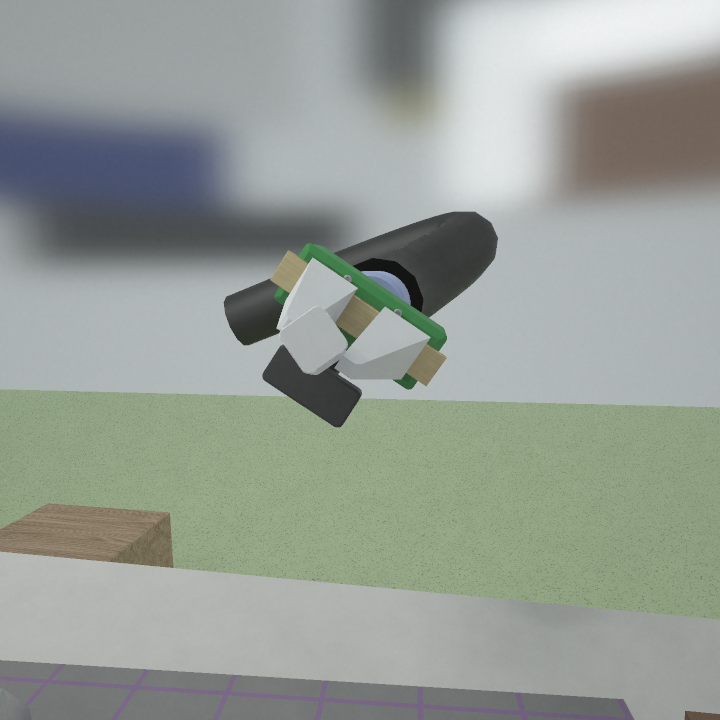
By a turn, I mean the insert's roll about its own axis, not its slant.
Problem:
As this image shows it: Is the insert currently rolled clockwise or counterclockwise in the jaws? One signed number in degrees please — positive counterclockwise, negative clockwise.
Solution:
-21
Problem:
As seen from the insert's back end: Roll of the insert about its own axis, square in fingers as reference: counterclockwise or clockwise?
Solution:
counterclockwise
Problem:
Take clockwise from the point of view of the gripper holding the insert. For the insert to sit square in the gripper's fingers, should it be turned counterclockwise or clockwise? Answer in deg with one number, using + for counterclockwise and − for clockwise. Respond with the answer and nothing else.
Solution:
-21
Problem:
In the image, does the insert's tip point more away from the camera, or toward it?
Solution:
toward
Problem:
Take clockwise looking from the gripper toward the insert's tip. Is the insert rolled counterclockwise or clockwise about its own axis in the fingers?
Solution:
counterclockwise
